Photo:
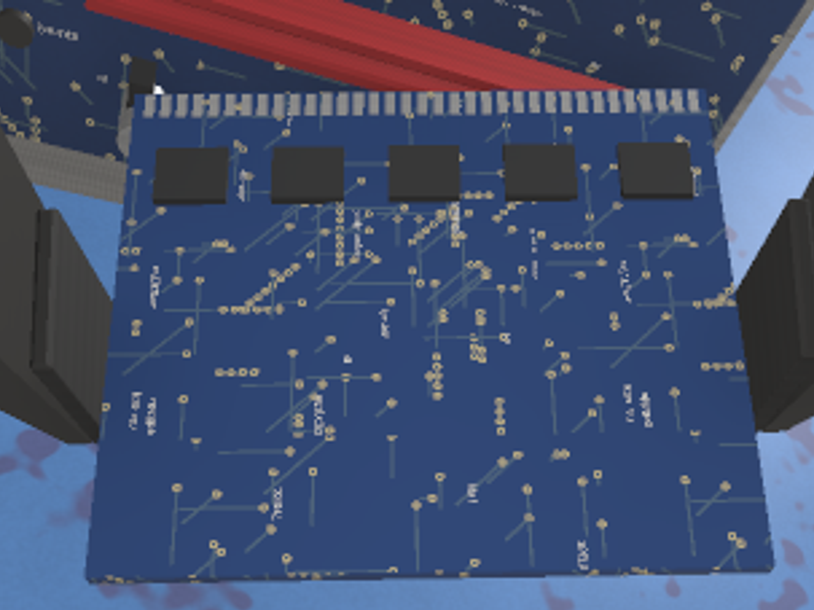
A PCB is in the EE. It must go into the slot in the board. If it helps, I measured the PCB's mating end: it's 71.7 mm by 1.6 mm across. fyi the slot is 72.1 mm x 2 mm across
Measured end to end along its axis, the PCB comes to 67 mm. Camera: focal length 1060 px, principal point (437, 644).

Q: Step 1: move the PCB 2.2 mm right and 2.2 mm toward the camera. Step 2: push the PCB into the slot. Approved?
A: Not yet. That move goes the wrong way. Tilt the PCB's rear end 5° toward the camera, pivoting on its leading end. Roll it 18° clockwise, as seen from its rear end. Shift the PCB 2.2 mm left and 2.2 mm toward the camera. Then push it straight in.
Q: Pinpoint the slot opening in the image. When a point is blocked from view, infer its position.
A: (402, 78)
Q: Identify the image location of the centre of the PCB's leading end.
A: (421, 95)
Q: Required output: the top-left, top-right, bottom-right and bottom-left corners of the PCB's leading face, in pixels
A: (146, 92), (693, 87), (690, 98), (149, 103)
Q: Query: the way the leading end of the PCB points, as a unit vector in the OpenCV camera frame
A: [-0.02, -0.94, 0.35]
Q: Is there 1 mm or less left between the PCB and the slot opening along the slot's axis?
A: yes
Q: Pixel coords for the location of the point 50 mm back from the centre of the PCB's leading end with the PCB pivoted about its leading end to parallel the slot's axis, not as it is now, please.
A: (429, 415)
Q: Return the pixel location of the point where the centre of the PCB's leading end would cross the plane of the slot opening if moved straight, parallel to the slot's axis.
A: (421, 94)
